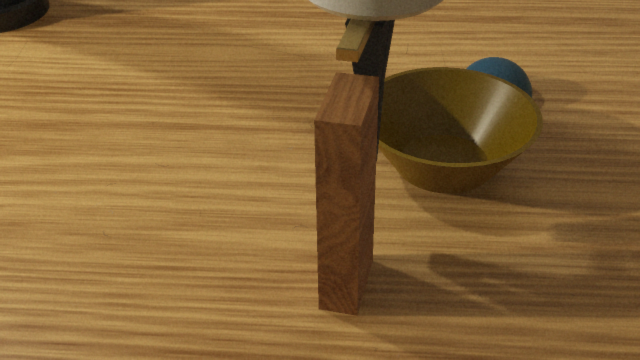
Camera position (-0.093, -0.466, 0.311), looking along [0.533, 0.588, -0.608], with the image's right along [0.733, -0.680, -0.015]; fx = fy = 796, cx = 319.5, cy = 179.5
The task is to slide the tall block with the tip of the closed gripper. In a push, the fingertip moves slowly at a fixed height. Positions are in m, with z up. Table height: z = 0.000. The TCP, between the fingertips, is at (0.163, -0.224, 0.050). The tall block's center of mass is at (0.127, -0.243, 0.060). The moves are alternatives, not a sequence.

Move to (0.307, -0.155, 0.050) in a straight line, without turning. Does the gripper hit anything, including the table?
No.

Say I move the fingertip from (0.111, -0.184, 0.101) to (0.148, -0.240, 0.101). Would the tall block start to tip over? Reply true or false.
true

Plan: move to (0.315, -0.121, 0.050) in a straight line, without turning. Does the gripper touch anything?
No.

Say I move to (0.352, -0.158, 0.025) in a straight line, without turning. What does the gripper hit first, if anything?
The bowl
